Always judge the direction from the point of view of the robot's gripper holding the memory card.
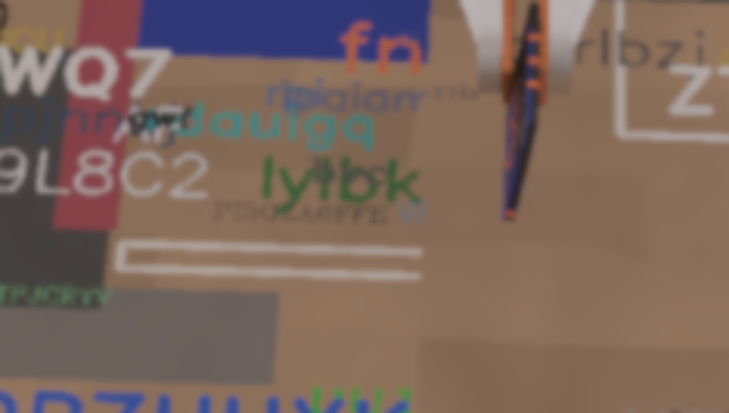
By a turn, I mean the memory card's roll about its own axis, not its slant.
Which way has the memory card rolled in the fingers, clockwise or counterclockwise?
Counterclockwise
